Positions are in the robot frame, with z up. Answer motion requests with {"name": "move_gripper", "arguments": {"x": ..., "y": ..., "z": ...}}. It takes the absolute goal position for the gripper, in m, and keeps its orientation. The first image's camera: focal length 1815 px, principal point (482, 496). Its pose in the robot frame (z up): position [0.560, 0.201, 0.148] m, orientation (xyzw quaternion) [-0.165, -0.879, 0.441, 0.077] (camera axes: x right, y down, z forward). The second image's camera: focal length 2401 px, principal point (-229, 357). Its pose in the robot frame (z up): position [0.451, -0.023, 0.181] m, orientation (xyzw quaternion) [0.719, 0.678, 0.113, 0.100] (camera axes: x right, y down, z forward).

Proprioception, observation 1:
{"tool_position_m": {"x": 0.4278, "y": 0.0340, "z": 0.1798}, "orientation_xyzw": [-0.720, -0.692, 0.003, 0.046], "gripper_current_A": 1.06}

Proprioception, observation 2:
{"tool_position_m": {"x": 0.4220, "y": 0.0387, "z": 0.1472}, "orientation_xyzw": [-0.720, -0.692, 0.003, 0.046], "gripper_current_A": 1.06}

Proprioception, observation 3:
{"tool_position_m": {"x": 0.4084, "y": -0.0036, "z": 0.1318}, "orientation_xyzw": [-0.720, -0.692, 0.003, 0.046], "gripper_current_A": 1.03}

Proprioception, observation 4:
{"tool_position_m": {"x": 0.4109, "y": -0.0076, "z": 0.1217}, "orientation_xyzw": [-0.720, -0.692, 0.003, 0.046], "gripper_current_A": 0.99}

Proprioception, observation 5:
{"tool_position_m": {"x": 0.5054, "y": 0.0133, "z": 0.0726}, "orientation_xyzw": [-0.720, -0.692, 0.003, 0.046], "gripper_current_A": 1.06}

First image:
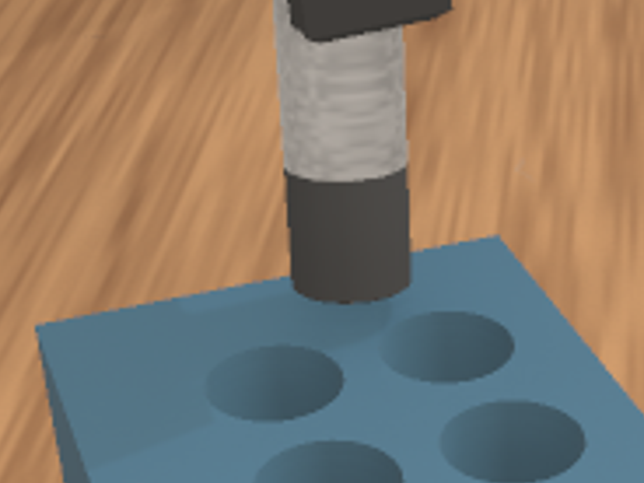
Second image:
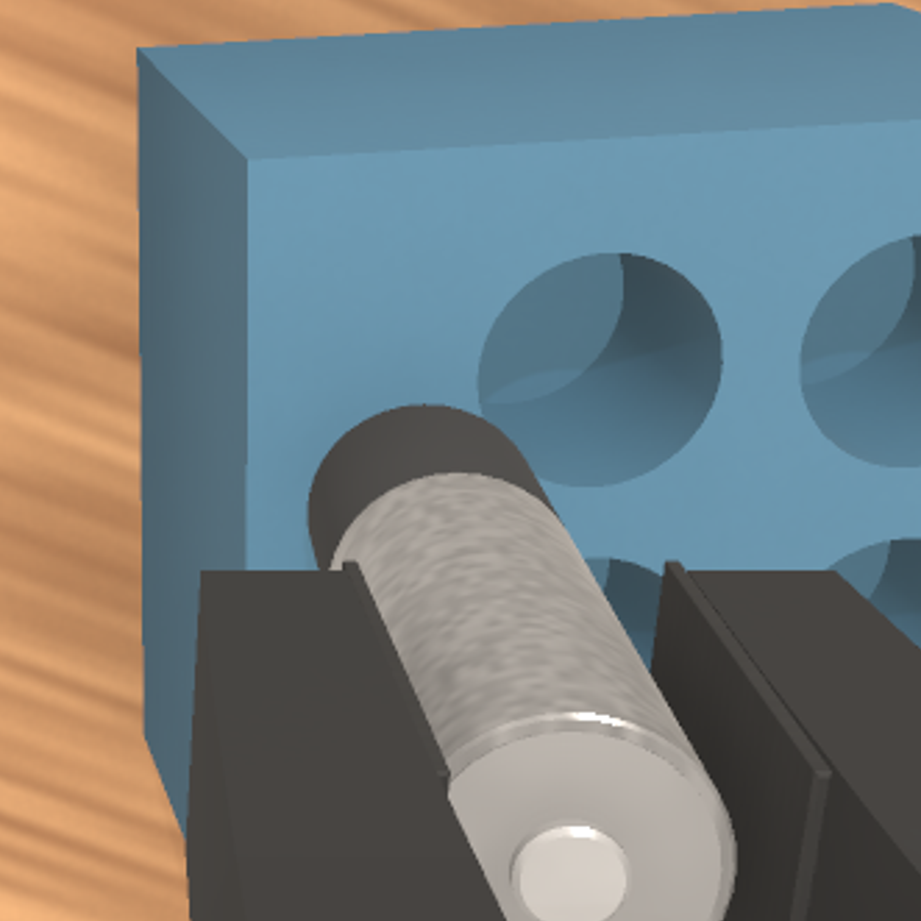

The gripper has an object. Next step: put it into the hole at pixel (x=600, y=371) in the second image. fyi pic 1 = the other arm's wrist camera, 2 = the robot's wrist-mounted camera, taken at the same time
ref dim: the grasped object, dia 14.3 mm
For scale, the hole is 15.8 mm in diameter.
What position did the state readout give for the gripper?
{"x": 0.5054, "y": 0.0133, "z": 0.0726}

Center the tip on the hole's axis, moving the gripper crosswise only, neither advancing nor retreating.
{"name": "move_gripper", "arguments": {"x": 0.4980, "y": 0.0255, "z": 0.0726}}

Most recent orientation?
[-0.720, -0.692, 0.003, 0.046]

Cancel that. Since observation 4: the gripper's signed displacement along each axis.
{"x": 0.0945, "y": 0.0209, "z": -0.0491}
